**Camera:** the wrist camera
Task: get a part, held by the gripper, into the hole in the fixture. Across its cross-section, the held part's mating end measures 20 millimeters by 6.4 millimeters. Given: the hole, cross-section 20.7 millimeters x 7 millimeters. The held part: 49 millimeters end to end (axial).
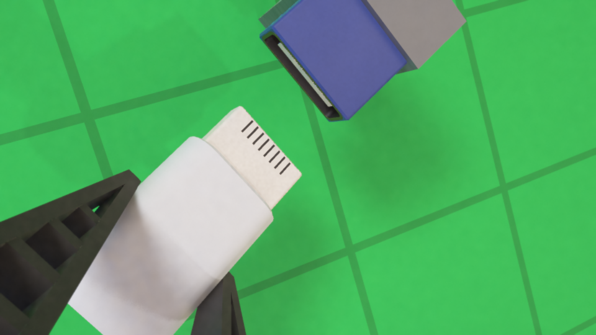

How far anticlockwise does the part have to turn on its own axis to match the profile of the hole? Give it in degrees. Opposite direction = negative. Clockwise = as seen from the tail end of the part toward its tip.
0
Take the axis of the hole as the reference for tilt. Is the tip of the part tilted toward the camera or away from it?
away
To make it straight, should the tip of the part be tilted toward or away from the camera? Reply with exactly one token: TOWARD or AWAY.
TOWARD
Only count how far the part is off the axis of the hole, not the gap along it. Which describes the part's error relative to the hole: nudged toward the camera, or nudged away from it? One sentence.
It's nudged away from the camera.
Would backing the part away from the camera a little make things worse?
Yes
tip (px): (266, 142)
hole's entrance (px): (302, 78)
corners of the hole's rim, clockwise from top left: (263, 40), (273, 33), (341, 116), (327, 118)
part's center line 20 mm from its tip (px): (203, 208)
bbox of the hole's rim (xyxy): [263, 33, 341, 118]
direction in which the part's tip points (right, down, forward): [0.61, -0.68, 0.40]
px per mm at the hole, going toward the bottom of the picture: 5.1
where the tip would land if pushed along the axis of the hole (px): (303, 107)
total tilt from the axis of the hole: 11 degrees
